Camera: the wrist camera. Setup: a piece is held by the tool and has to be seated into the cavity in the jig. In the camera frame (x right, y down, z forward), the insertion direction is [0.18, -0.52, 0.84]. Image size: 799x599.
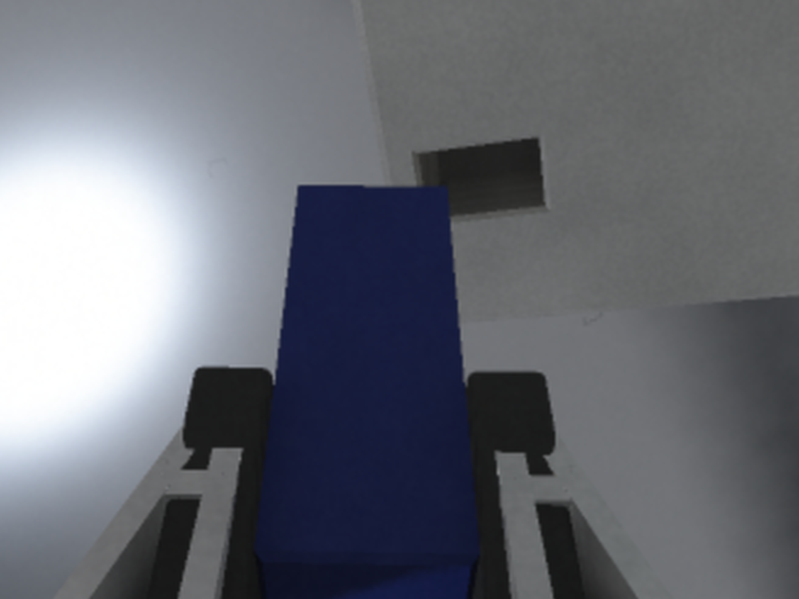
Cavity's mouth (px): [481, 181]
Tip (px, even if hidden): [372, 217]
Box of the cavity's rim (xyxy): [417, 138, 545, 220]
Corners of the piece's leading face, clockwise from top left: [304, 186], [441, 188], [436, 246], [306, 244]
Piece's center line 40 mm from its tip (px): [367, 493]
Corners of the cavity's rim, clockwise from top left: [417, 154], [539, 138], [545, 207], [427, 220]
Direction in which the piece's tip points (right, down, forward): [0.02, -0.71, 0.70]
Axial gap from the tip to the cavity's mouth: 33.5 mm
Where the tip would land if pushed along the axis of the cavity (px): [411, 134]
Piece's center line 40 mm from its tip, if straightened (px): [284, 402]
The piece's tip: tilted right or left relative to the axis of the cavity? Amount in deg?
Left, 12°
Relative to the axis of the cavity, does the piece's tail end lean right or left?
Right
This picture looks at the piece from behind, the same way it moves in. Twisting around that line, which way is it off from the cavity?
Clockwise.
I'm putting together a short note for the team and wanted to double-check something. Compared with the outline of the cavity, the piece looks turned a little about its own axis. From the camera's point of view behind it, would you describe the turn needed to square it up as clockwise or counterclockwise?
Counterclockwise
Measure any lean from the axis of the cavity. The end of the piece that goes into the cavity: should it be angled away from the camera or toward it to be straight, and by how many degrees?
Away from the camera, 11°
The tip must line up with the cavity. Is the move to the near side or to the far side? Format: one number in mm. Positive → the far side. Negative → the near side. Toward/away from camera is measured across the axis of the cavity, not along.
3.4
